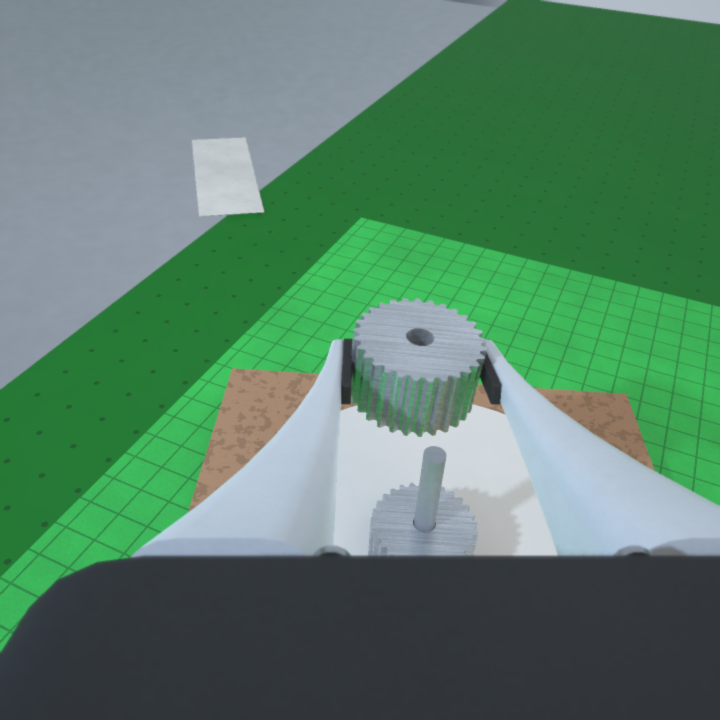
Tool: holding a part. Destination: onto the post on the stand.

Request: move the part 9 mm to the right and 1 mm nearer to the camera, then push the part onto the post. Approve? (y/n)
No. Tilt the part's rear end 3° to the left, pivoting on its leading end. Then make that move, and push it straight on.
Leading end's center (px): (410, 391)
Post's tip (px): (435, 454)
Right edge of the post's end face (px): (446, 456)
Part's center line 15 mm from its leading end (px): (418, 345)
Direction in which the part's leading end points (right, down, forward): [-0.08, 0.76, 0.64]
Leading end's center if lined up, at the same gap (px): (443, 397)
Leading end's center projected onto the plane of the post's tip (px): (404, 447)
